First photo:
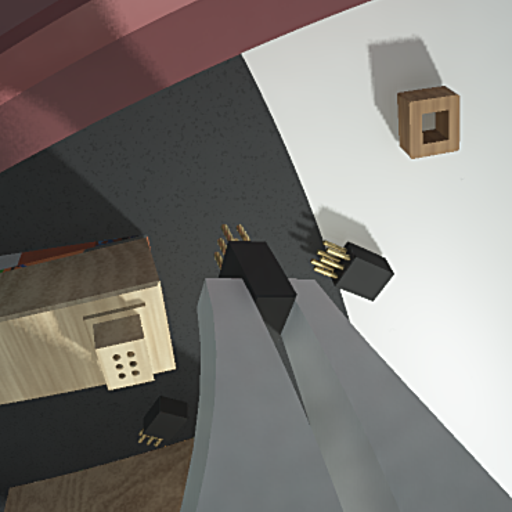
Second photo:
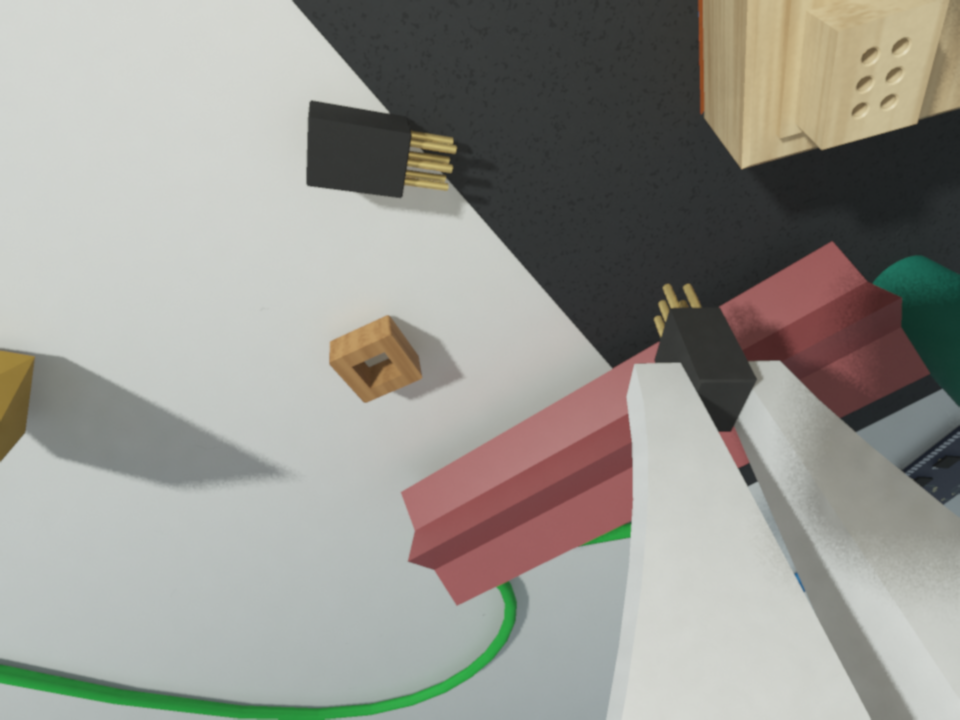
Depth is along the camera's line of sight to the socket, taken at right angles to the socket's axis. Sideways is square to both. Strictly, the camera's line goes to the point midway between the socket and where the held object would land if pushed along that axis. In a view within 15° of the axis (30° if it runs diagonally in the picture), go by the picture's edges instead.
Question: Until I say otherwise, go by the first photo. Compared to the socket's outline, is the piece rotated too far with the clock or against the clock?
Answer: with

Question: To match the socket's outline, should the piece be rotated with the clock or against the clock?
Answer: against

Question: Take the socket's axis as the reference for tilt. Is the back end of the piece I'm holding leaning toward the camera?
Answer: No.

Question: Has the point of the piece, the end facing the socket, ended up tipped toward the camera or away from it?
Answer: Toward the camera

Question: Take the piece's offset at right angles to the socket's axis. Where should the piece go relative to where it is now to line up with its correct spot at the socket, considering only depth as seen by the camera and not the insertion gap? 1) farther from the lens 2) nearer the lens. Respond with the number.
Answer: 1

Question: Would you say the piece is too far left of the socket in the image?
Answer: No

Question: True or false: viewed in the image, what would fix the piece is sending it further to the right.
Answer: False
